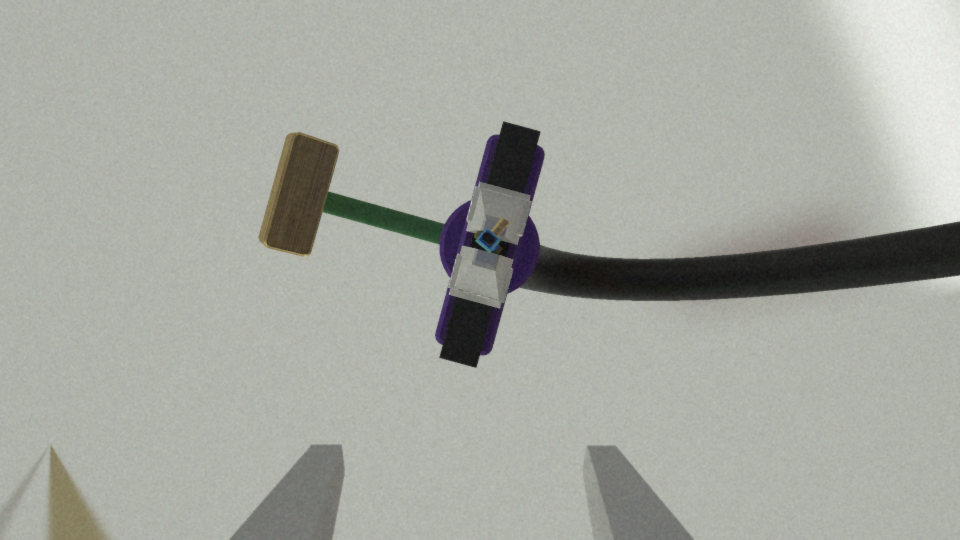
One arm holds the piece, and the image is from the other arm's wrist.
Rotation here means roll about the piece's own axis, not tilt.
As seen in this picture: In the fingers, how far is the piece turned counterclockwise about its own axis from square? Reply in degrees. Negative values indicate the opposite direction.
-25
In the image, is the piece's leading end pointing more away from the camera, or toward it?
Toward
